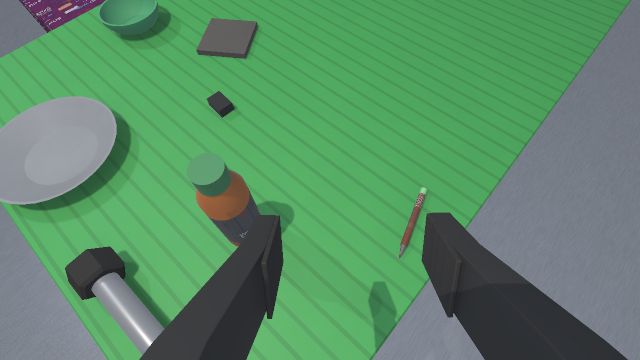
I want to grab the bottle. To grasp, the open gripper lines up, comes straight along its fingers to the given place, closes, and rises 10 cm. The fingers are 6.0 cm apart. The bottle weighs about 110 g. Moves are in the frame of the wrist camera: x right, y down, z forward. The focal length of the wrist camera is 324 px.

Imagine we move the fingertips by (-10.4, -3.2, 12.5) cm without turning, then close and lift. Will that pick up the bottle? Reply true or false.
true

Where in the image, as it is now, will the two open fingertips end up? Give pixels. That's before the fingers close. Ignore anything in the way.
(171, 171) and (244, 170)

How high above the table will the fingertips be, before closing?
10.7 cm
